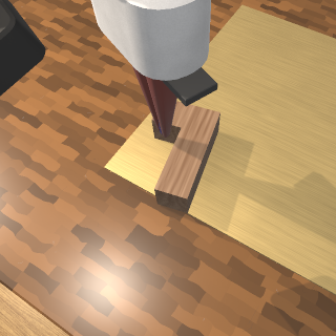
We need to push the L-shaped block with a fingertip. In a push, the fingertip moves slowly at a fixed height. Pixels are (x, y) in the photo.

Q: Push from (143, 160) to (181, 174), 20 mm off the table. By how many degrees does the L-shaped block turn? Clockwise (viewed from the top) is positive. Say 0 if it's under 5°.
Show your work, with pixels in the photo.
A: In the photo, it goes mostly right.
The center of mass is at (185, 148).
The push's line passes below the center of mass.
Pushing right, below the center of mass, turns it counterclockwise.
Answer: -22
